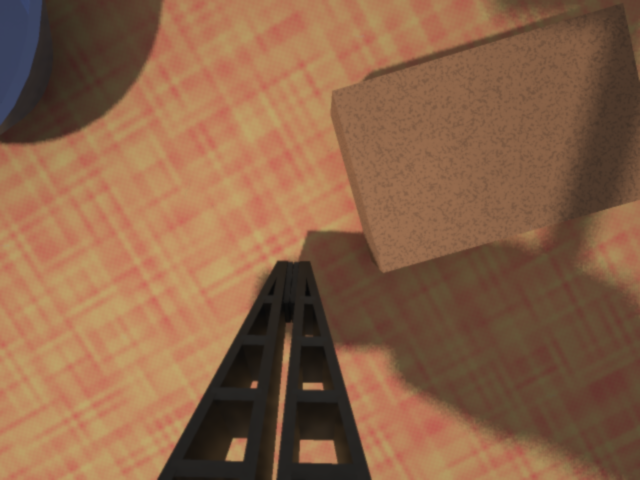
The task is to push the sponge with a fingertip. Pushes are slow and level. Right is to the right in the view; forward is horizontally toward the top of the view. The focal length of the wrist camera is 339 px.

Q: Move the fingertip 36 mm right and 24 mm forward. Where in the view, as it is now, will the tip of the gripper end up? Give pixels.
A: (392, 207)

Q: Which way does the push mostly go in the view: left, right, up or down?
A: right

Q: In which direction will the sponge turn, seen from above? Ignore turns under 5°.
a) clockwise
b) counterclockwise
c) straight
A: c

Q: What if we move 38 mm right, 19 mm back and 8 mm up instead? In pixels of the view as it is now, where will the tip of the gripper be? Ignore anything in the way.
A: (400, 328)

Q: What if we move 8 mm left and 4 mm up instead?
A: (272, 274)
